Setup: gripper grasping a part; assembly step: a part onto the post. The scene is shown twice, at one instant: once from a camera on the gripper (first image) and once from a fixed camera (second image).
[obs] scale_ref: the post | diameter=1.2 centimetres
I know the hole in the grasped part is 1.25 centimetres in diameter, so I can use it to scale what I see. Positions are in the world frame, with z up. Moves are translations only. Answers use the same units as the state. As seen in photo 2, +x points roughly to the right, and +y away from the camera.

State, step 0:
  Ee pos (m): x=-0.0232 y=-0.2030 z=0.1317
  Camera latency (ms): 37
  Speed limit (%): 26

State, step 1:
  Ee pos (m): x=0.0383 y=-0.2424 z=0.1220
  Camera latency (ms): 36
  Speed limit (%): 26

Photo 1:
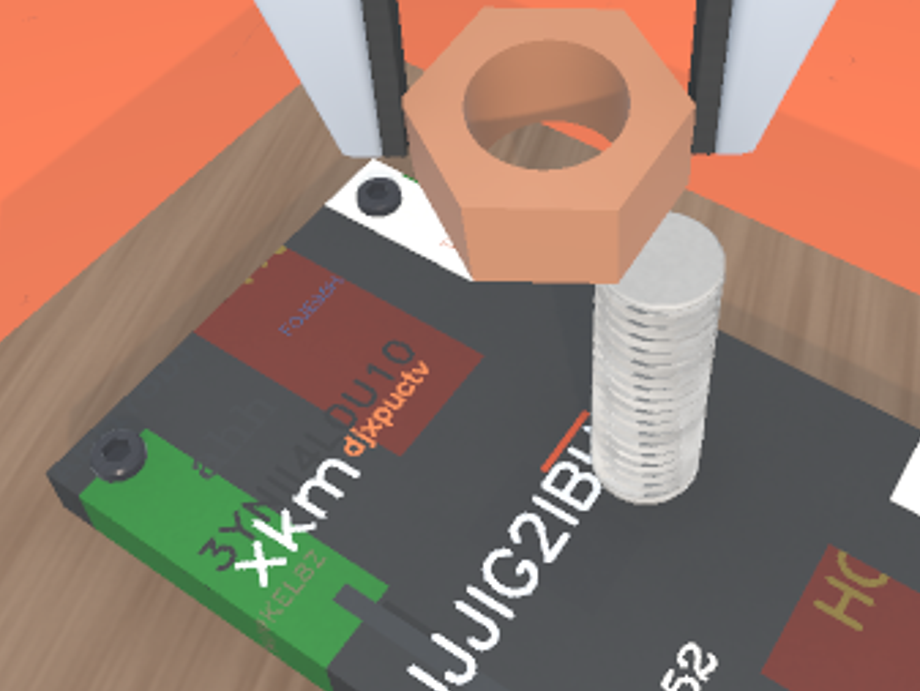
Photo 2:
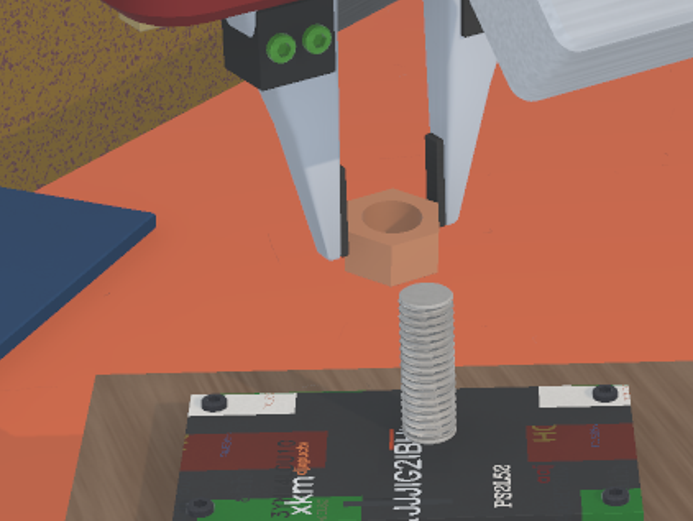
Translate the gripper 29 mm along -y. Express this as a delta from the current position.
x=0.0000 y=-0.0290 z=0.0000
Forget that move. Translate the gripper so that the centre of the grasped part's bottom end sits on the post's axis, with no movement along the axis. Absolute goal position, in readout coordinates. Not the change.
x=0.0439 y=-0.2341 z=0.1220
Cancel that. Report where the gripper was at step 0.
x=-0.0232 y=-0.2030 z=0.1317
